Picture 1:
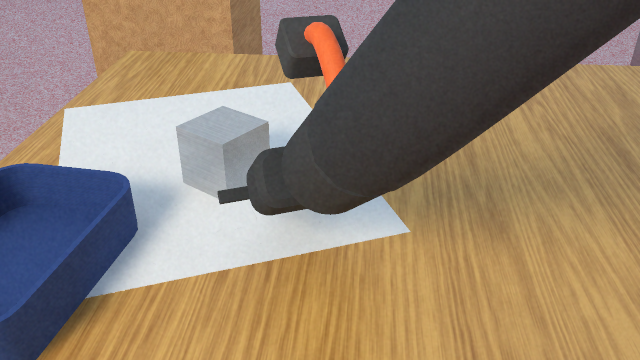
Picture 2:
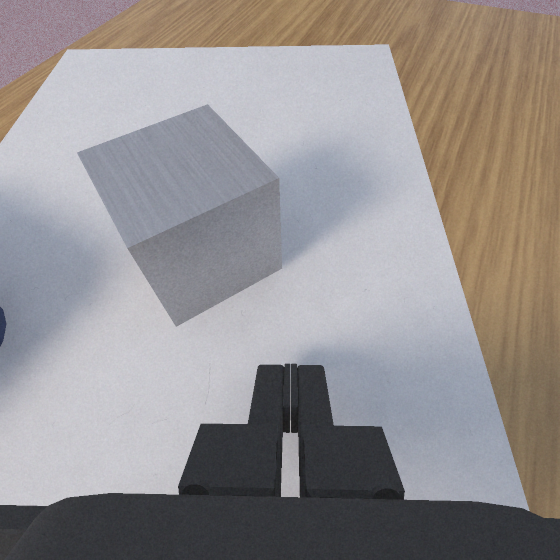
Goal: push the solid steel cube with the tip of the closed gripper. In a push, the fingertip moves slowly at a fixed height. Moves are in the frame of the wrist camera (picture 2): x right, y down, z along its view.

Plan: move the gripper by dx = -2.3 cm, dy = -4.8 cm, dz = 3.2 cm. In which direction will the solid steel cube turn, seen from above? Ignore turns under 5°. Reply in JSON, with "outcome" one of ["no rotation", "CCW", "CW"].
{"outcome": "CCW"}

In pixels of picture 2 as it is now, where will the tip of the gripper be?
(236, 248)

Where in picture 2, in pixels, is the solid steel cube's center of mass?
(191, 217)

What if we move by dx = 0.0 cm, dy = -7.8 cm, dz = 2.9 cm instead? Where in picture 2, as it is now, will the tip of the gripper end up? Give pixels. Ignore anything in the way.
(288, 180)

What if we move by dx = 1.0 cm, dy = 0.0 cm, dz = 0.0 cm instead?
(318, 374)
